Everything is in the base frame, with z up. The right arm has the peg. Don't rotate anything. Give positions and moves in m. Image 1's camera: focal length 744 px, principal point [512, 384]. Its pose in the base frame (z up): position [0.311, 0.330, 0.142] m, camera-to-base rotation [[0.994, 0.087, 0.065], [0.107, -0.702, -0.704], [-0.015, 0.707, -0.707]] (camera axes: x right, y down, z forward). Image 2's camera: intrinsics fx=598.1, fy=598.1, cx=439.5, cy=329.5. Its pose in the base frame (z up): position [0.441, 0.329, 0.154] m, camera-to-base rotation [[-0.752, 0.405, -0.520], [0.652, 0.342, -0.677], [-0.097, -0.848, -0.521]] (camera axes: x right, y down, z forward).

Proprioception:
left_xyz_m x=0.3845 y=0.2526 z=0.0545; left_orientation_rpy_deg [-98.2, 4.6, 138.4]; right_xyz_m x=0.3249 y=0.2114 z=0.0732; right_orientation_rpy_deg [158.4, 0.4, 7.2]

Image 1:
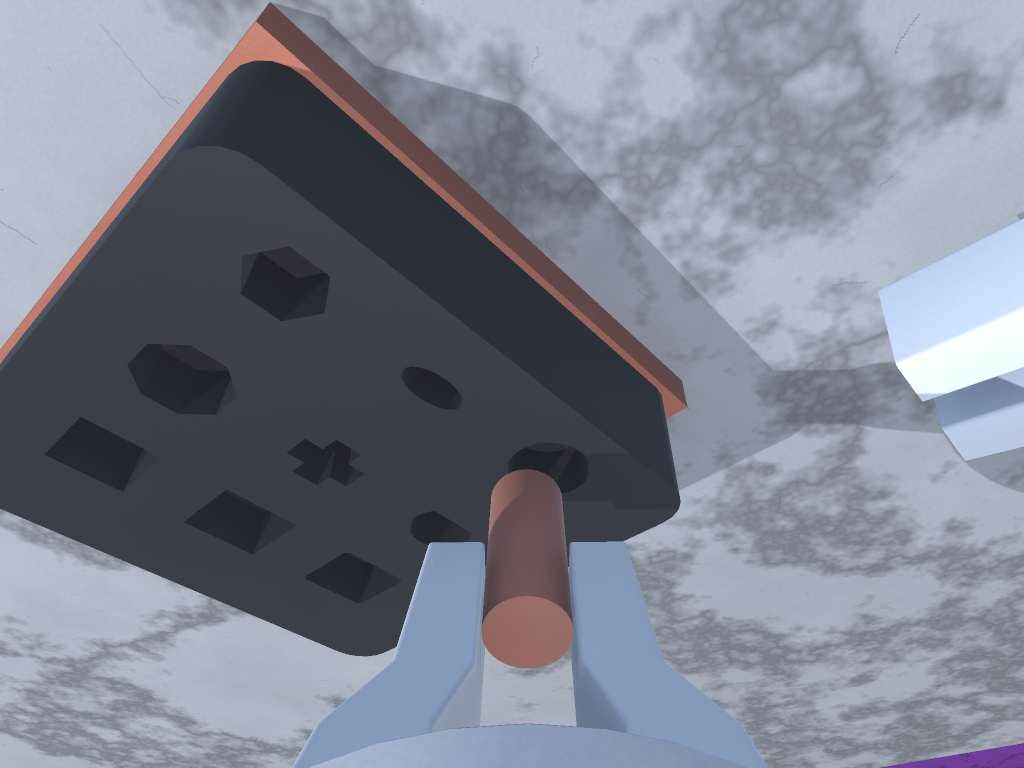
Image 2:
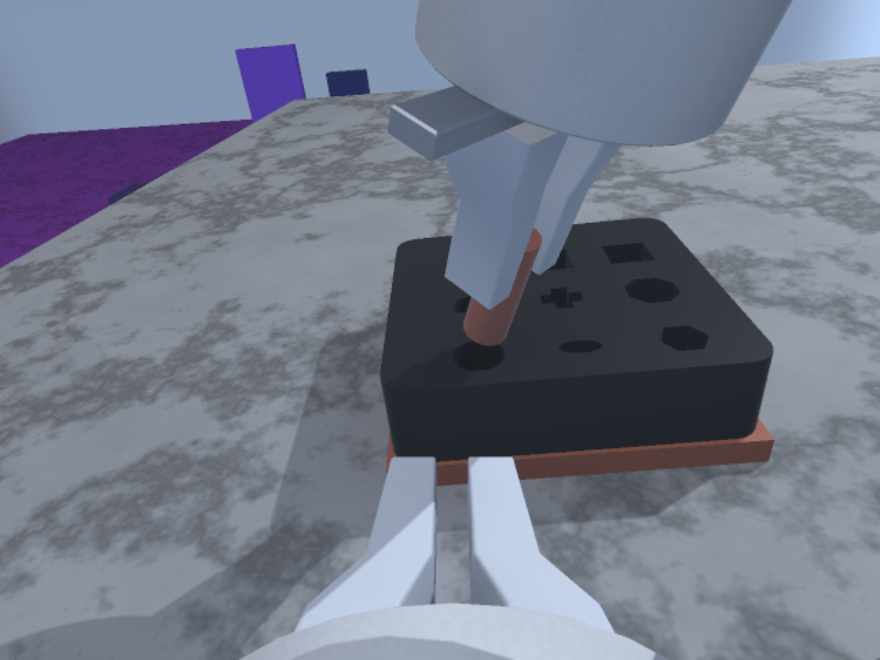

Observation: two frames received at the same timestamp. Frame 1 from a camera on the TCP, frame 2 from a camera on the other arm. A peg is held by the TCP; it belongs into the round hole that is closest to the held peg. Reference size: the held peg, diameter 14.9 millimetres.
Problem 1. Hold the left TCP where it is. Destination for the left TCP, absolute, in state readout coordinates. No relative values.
x=0.3845 y=0.2526 z=0.0545
